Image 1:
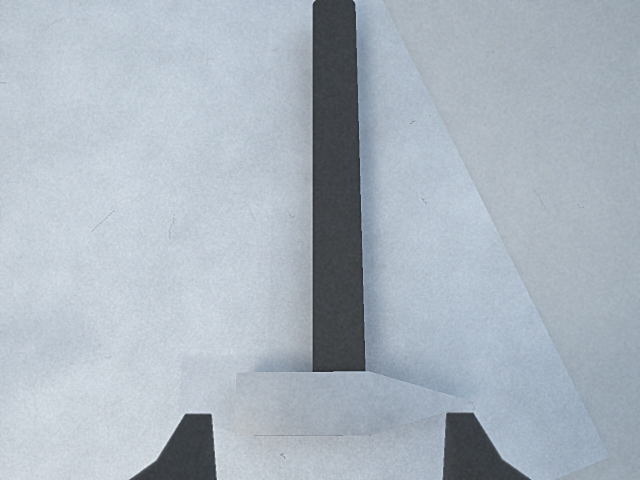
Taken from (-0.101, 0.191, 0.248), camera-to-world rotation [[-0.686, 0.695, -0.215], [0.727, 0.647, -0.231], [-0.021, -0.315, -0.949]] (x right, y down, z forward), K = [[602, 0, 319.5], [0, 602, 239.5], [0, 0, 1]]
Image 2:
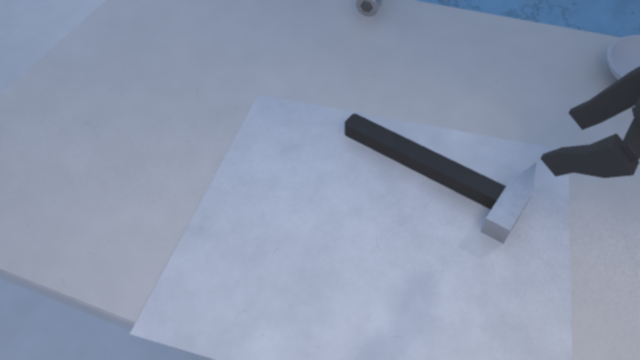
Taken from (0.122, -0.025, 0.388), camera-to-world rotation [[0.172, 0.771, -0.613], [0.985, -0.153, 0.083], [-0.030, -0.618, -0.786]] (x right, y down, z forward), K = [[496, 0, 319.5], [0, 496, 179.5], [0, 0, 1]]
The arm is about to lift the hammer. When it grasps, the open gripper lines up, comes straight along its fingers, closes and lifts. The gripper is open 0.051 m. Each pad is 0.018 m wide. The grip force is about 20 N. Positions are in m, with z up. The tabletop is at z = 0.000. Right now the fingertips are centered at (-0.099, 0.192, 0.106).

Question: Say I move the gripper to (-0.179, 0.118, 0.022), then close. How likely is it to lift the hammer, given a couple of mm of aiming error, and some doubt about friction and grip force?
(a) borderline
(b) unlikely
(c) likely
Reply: a

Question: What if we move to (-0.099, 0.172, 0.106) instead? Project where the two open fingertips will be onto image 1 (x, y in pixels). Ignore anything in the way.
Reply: (156, 388) and (378, 387)

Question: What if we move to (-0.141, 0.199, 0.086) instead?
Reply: (362, 348) and (554, 347)

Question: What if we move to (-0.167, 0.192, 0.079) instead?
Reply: (401, 268) and (578, 266)

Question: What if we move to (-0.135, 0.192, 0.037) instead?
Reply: (327, 366) and (476, 365)
